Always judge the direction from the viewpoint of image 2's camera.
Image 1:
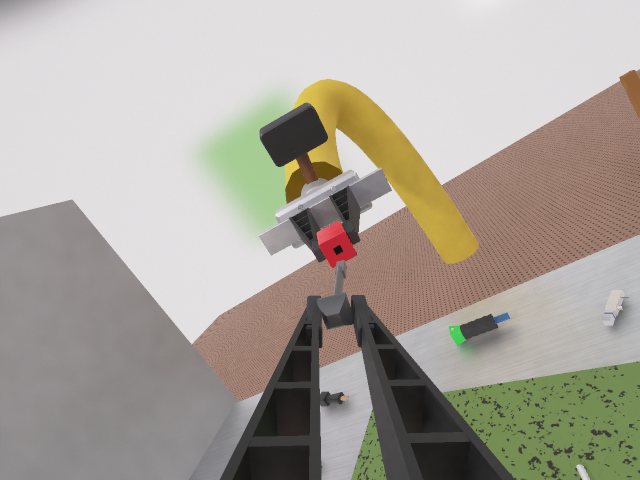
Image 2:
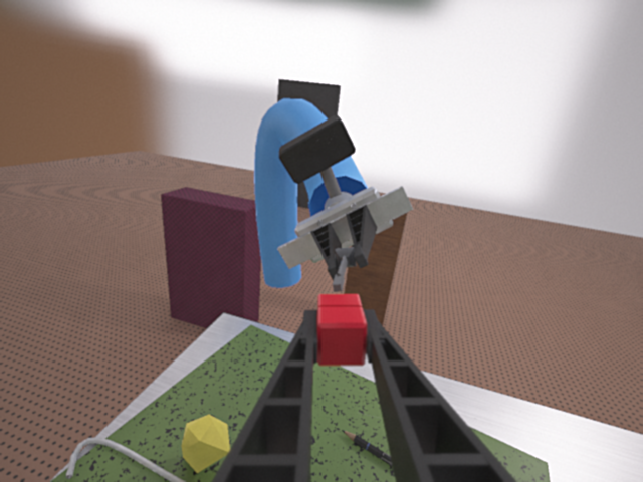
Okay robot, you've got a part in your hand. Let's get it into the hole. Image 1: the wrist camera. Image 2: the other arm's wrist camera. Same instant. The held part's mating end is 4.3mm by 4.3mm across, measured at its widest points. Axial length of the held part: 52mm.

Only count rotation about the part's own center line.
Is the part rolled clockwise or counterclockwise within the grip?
clockwise
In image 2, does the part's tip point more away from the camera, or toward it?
toward
